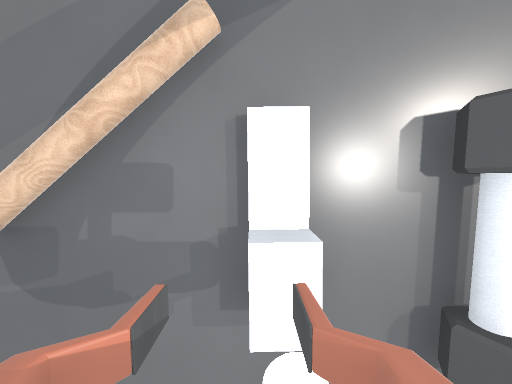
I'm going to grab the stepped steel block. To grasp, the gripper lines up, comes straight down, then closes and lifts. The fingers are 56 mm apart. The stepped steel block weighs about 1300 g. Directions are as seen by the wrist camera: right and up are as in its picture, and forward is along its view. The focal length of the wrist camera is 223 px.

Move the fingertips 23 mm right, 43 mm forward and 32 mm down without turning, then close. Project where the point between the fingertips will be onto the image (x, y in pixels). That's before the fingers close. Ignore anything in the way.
(274, 318)

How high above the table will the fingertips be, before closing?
26 mm

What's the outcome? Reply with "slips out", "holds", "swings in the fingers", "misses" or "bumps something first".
swings in the fingers
